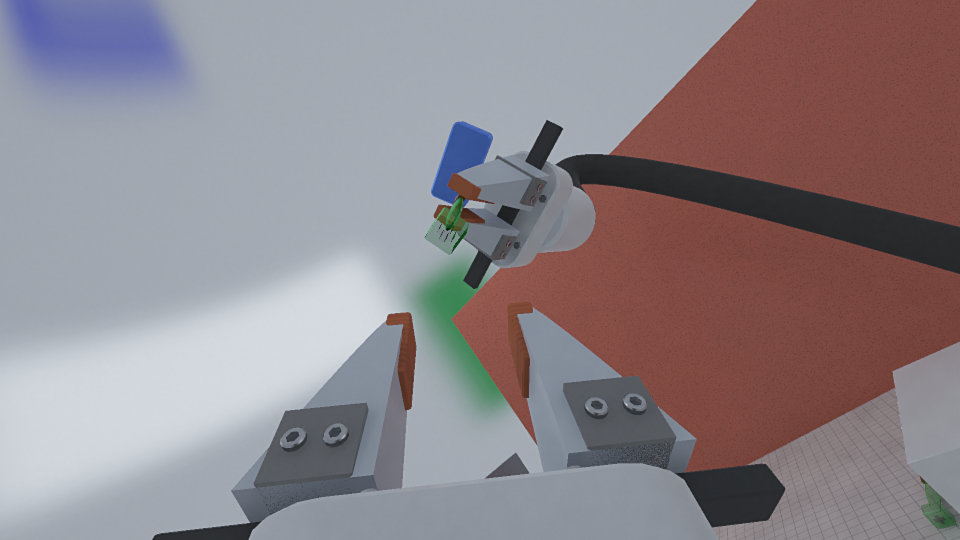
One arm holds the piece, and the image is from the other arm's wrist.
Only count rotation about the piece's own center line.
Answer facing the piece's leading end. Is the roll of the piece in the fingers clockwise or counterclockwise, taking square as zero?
Clockwise
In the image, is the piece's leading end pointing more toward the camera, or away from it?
Toward
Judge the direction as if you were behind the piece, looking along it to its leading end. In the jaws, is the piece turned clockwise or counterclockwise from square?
Counterclockwise
